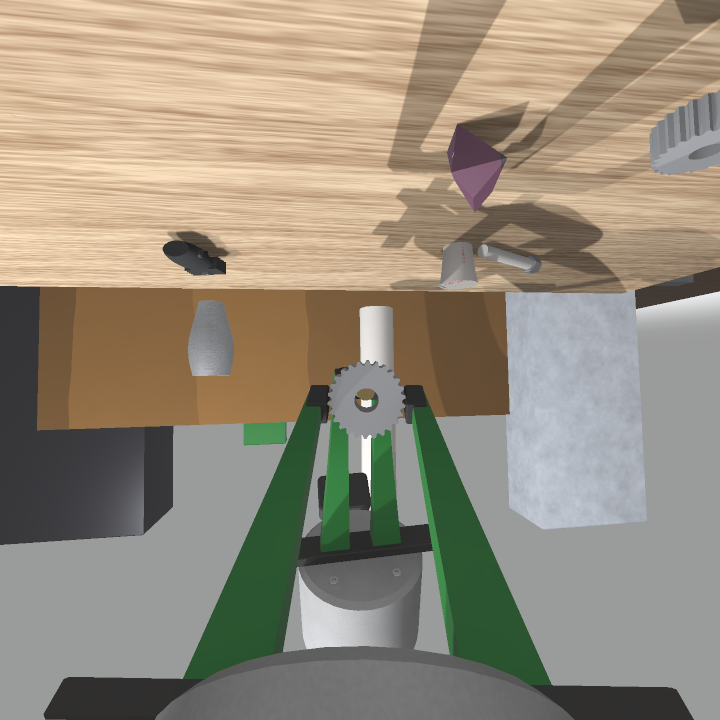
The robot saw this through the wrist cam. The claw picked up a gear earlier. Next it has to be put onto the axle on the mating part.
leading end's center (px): (366, 396)
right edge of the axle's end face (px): (374, 391)
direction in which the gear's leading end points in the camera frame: [0.02, -0.04, 1.00]

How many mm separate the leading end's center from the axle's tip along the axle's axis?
Hard to tell when looking along the axis: roughly 0 to 12 mm. A side view would help.
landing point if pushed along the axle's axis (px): (364, 394)
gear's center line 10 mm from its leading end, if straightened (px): (370, 399)

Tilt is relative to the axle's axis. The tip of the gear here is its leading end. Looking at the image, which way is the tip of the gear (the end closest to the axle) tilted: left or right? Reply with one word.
right

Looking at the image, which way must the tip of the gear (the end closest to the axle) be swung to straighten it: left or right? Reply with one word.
left
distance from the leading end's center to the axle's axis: 1.6 mm
